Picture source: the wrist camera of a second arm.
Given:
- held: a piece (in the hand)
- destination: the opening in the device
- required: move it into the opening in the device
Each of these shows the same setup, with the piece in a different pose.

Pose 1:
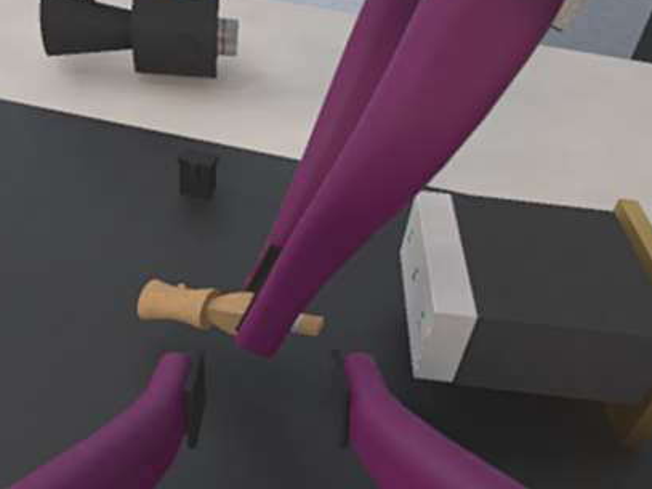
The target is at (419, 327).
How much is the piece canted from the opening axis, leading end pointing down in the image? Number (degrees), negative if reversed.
2
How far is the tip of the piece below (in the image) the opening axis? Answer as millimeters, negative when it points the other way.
3
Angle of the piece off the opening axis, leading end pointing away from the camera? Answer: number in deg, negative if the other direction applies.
-21
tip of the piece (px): (320, 326)
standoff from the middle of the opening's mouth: 27 mm

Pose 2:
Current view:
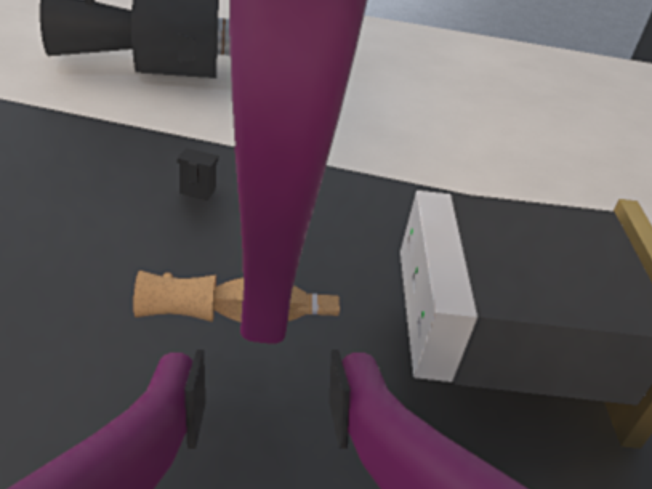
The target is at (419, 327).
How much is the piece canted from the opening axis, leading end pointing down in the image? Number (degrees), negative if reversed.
-3
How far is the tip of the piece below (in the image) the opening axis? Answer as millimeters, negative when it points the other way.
-3
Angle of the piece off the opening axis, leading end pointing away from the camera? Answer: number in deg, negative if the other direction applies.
2
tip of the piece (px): (338, 305)
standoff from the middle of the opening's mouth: 23 mm

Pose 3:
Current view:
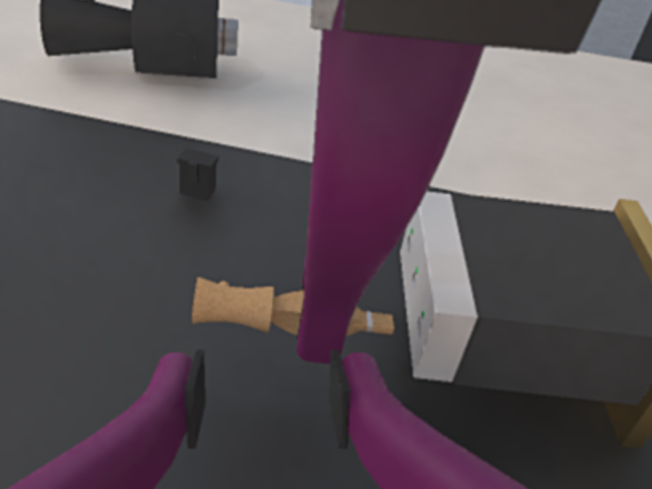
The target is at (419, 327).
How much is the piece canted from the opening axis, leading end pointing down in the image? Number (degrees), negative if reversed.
1
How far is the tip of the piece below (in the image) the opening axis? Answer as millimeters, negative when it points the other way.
0
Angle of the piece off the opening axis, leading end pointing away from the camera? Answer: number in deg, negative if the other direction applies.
3
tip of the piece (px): (391, 324)
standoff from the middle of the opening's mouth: 8 mm

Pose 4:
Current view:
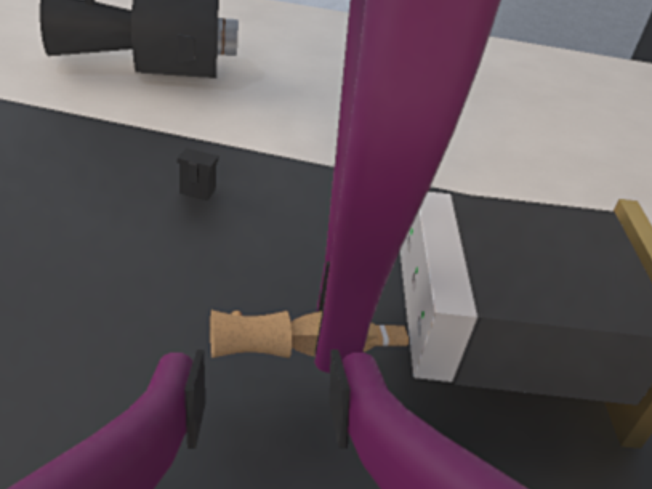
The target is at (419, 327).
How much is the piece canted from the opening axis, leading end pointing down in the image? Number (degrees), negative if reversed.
-6
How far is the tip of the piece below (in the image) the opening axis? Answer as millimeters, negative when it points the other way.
3
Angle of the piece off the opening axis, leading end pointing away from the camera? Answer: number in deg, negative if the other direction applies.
9
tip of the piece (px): (405, 335)
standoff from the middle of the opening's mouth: 3 mm

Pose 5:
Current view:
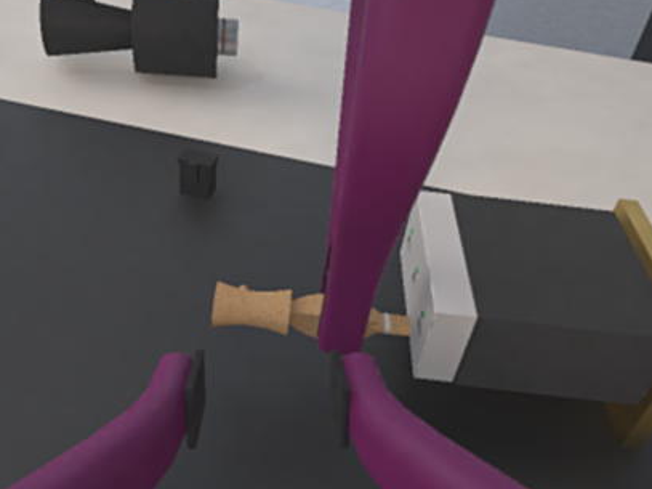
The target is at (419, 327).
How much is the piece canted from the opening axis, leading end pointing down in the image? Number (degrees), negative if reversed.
0
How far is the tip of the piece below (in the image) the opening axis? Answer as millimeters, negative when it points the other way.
0
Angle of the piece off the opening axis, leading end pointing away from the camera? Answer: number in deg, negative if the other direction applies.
0
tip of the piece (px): (409, 326)
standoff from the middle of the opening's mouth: 3 mm

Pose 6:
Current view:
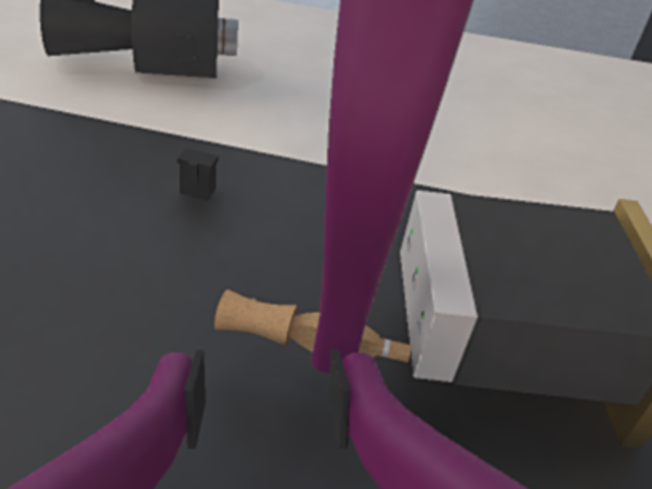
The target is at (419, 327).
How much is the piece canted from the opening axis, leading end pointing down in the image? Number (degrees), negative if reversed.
7
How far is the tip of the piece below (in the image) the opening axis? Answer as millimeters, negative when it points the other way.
7
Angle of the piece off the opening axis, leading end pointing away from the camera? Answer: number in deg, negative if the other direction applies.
-8
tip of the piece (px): (409, 353)
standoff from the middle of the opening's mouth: 2 mm
